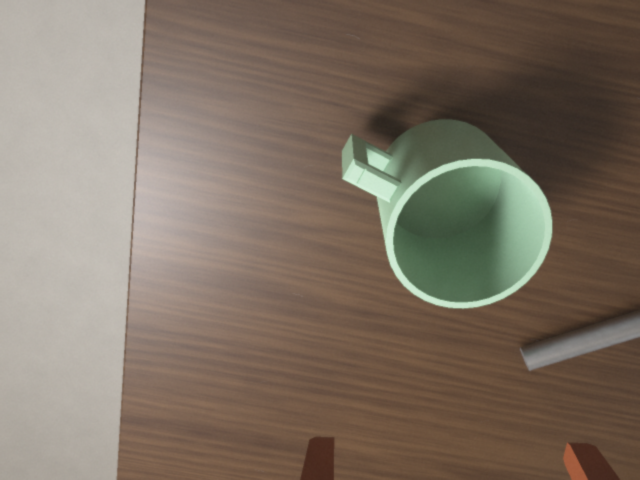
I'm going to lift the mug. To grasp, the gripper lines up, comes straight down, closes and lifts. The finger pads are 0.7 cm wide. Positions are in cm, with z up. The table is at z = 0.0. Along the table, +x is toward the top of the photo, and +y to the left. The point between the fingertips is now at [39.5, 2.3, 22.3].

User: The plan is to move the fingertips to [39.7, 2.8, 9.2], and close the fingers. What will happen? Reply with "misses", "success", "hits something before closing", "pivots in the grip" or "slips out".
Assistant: misses

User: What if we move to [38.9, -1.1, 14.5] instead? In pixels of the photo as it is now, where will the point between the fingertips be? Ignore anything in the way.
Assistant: [497, 316]

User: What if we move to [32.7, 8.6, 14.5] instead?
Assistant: [270, 425]
